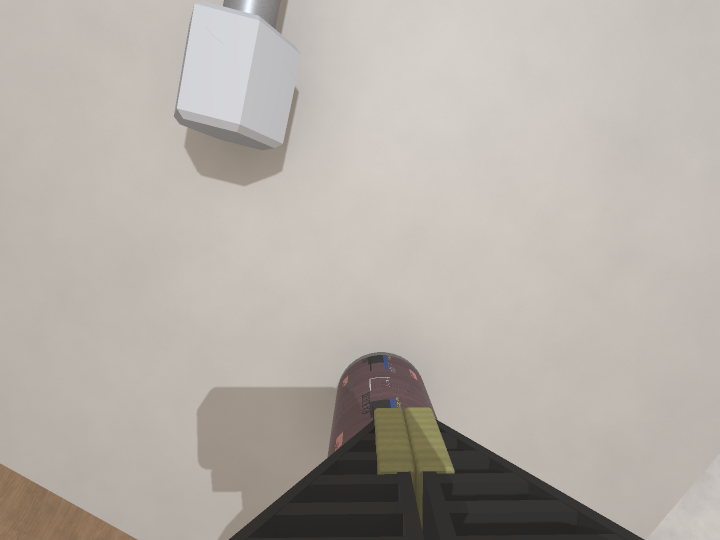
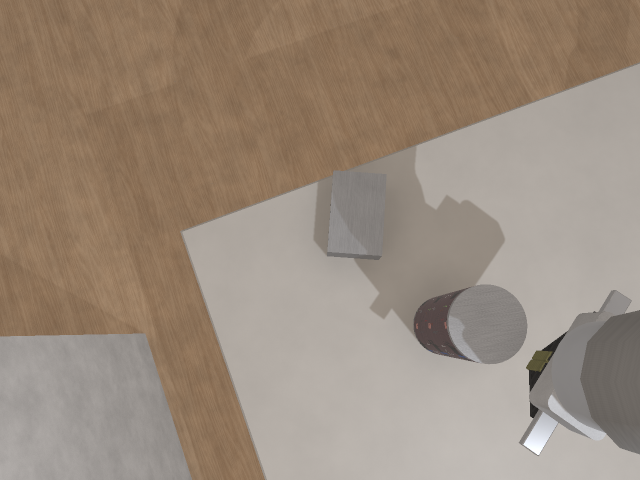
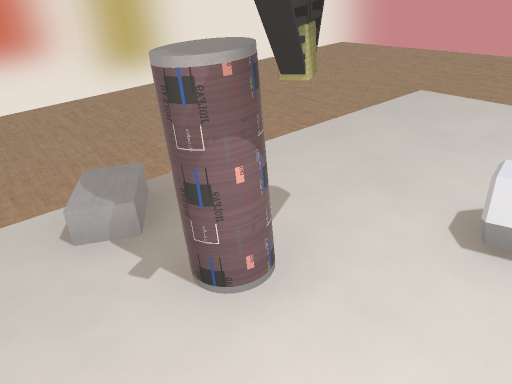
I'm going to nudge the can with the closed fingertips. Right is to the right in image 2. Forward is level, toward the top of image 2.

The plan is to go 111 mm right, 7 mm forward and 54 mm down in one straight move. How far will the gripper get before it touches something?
All the way
